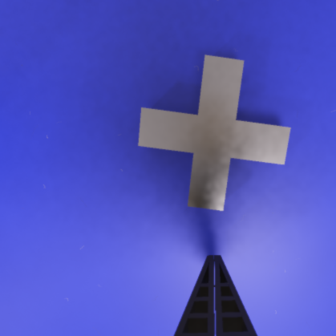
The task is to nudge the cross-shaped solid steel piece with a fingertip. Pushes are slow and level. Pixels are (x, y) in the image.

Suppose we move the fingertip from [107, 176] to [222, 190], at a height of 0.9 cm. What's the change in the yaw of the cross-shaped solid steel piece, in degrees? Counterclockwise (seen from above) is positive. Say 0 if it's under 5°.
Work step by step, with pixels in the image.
In the image, it goes mostly right.
The center of mass is at [214, 136].
The push's line passes below the center of mass.
Pushing right, below the center of mass, turns it counterclockwise.
Answer: 29
